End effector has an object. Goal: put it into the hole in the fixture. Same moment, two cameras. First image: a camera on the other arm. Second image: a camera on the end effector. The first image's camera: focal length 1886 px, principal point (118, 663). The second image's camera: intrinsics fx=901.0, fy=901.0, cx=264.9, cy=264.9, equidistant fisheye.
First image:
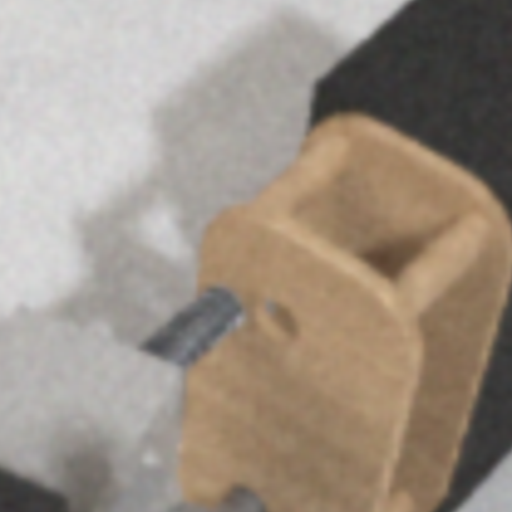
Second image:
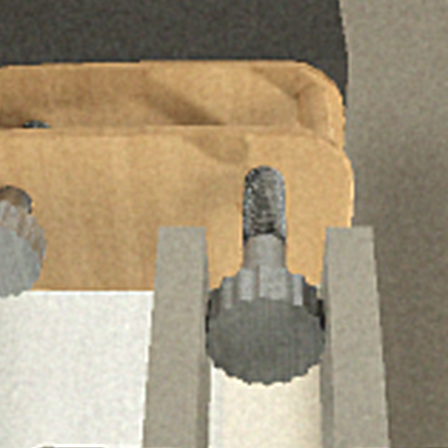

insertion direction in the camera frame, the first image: [0.63, -0.65, 0.42]
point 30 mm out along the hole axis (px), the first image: (118, 472)
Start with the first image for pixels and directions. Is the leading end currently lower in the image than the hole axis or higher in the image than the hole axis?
higher
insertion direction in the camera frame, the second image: [0.00, -0.66, 0.75]
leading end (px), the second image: (264, 181)
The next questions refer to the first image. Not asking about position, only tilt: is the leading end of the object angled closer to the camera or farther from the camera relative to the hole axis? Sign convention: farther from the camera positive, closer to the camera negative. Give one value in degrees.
-1
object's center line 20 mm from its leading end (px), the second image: (264, 269)
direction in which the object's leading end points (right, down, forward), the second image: [0.00, -0.63, 0.78]
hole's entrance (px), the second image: (255, 201)
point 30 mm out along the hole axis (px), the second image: (253, 346)
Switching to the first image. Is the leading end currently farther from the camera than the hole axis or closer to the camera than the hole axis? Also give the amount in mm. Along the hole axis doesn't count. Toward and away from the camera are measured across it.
1.2 mm farther
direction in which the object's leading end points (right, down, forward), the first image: [0.66, -0.63, 0.41]
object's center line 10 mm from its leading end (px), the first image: (172, 350)
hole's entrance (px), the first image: (276, 321)
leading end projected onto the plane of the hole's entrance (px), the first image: (240, 291)
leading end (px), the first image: (227, 303)
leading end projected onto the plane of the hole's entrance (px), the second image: (264, 171)
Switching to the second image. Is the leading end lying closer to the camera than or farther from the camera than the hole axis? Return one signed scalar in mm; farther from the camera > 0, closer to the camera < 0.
-5.6
